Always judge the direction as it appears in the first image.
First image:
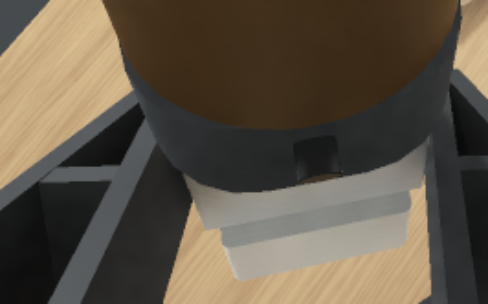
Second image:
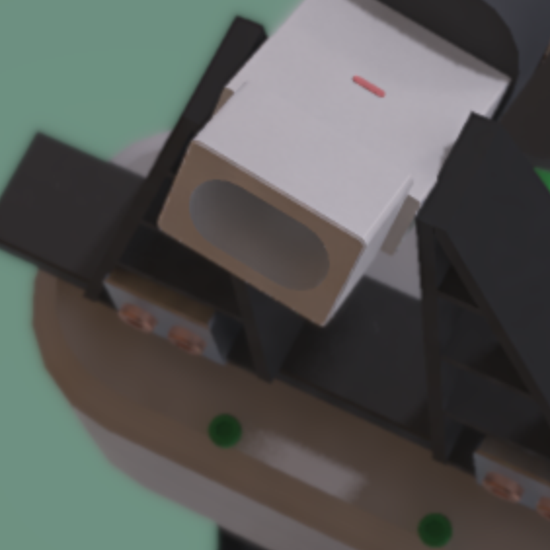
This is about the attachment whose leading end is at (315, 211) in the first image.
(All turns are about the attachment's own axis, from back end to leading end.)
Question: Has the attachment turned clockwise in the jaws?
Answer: No
